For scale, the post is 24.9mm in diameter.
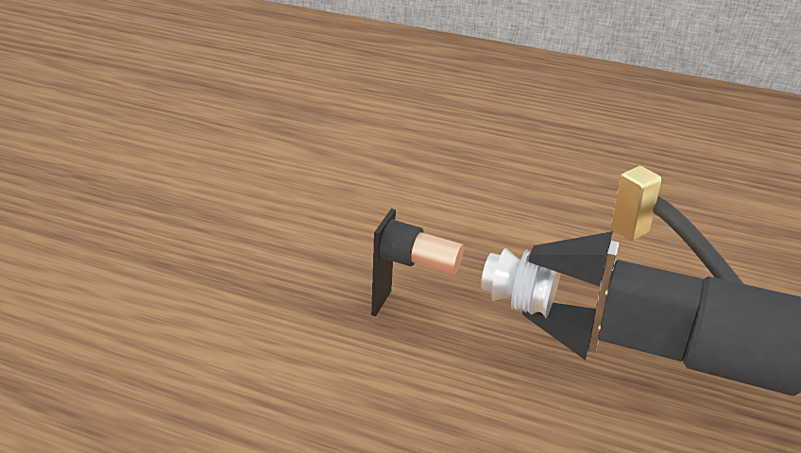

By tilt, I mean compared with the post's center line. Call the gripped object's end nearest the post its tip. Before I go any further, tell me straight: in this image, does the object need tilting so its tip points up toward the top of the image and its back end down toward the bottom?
Yes
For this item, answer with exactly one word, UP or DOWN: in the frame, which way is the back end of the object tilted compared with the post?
UP
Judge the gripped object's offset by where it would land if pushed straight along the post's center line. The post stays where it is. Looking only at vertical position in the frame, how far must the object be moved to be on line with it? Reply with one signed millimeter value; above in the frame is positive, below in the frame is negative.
+2.6 mm
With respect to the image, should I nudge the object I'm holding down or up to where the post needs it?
up
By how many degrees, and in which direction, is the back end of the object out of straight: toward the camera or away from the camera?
3°, toward the camera
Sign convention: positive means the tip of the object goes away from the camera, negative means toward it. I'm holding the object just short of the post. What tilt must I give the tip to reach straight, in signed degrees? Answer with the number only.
-3
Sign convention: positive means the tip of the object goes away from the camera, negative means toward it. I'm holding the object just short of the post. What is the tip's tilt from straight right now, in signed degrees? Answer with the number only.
3
